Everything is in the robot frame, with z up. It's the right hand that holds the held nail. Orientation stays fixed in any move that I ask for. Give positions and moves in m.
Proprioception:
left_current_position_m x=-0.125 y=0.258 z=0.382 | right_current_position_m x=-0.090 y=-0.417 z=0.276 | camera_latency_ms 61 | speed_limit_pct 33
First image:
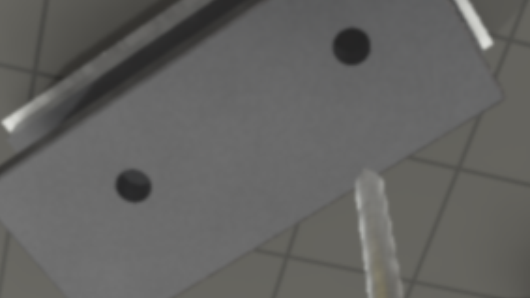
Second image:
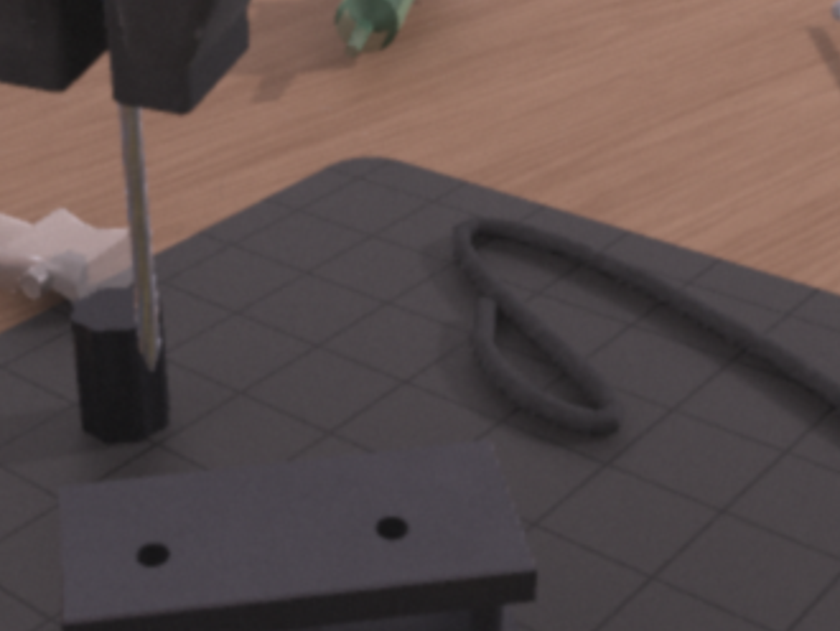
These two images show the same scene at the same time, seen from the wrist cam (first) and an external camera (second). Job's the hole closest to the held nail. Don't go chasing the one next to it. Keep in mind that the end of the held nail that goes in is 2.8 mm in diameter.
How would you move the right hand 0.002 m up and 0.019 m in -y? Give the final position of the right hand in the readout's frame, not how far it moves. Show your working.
Now at x=-0.090 y=-0.417 z=0.276
Move by x=0.000 y=-0.019 z=0.002
x: -0.090 + 0.000 = -0.090
y: -0.417 - 0.019 = -0.436
z: 0.276 + 0.002 = 0.278
Answer: x=-0.090 y=-0.436 z=0.278
